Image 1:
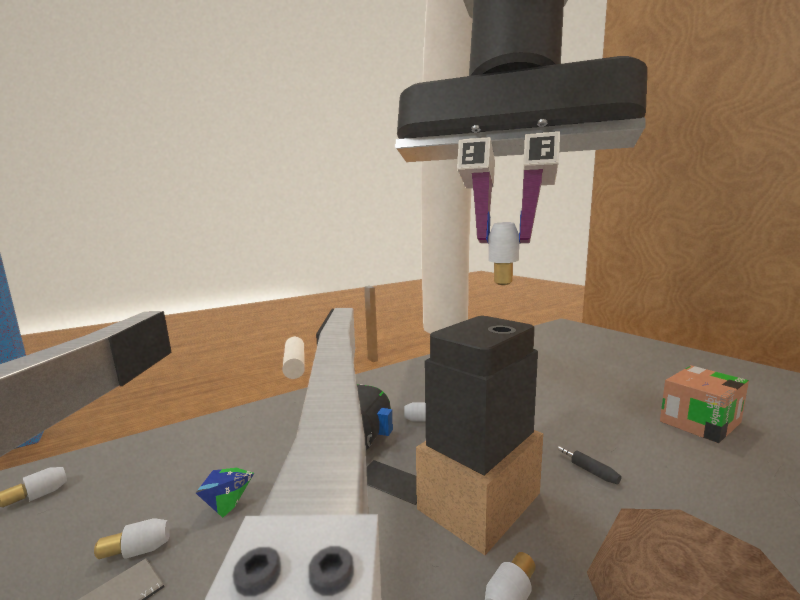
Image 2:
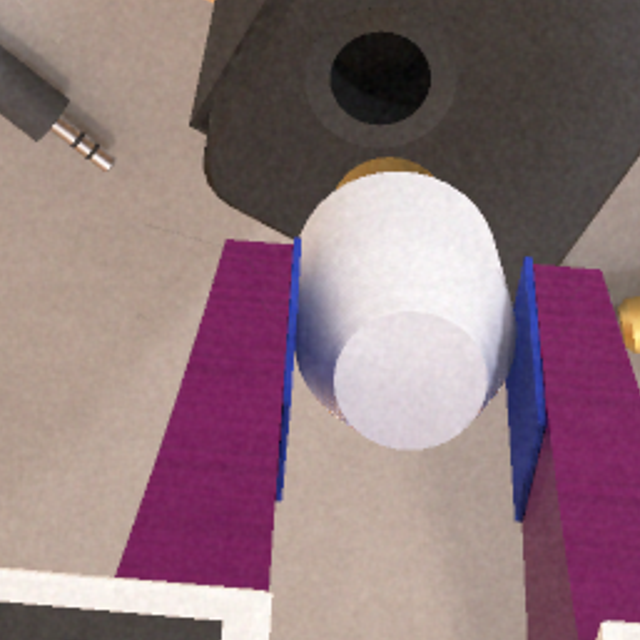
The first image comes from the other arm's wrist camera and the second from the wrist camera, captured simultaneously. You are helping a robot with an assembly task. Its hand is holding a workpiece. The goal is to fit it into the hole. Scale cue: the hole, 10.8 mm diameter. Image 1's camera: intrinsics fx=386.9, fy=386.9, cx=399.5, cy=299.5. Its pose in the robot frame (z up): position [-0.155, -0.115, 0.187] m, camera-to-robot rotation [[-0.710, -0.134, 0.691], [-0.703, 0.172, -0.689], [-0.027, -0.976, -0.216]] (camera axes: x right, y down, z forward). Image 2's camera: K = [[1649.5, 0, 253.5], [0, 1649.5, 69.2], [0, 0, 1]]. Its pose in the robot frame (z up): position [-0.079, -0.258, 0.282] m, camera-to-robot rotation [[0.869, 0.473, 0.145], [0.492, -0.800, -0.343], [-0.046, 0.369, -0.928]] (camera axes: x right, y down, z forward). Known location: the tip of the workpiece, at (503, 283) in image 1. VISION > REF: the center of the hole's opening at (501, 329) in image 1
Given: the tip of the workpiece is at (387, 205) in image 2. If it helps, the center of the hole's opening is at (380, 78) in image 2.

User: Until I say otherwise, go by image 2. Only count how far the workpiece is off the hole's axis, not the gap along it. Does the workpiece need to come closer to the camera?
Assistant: Yes.

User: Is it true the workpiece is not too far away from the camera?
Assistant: No

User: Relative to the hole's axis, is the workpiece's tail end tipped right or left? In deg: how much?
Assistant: 1° right

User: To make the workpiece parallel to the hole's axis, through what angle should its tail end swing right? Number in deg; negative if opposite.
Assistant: -1

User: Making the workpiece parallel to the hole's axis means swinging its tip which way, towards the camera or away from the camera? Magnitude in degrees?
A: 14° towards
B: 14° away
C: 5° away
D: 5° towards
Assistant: D

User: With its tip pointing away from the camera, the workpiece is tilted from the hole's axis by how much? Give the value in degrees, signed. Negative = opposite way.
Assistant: 5

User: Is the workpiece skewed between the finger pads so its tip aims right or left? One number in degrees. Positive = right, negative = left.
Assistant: -1
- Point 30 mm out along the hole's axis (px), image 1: (503, 279)
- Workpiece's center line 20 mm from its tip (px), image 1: (503, 249)
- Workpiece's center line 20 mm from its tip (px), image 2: (399, 296)
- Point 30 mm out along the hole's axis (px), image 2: (388, 203)
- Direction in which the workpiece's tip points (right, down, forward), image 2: [0.03, -0.28, 0.96]
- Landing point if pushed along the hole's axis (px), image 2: (380, 91)
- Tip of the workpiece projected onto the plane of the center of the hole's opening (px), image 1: (501, 328)

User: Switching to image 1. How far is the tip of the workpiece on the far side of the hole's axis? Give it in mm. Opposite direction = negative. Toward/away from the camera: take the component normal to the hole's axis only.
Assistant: 1

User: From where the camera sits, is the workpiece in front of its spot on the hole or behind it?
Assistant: behind
